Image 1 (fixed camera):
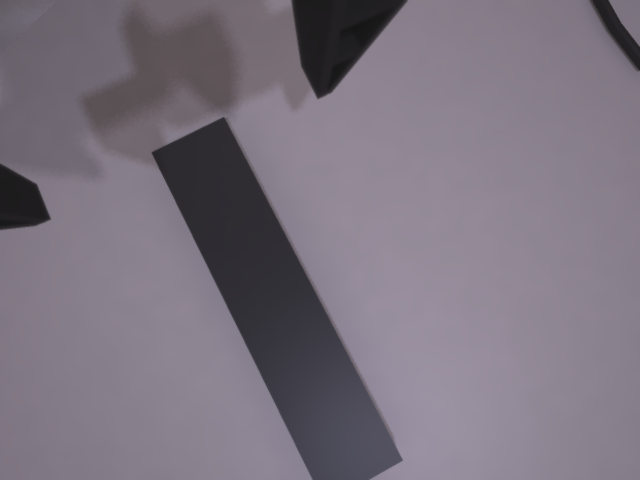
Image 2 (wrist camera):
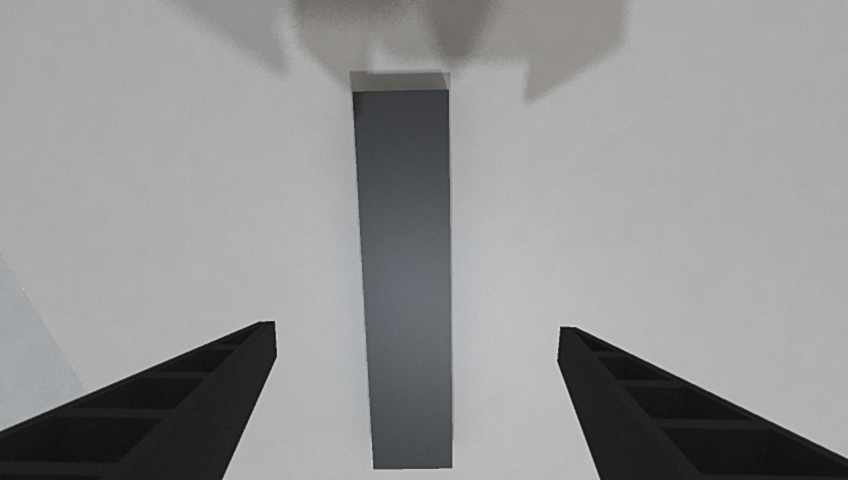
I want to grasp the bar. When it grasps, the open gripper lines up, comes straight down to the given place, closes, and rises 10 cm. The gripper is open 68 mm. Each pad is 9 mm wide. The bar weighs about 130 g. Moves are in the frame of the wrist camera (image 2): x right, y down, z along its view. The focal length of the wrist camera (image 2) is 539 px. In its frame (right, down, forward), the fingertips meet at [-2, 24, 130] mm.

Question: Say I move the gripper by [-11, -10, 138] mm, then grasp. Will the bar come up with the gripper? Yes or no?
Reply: Yes

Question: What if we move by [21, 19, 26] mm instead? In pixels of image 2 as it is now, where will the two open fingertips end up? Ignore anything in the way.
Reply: [374, 389] and [609, 393]

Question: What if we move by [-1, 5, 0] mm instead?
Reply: [273, 359] and [555, 364]
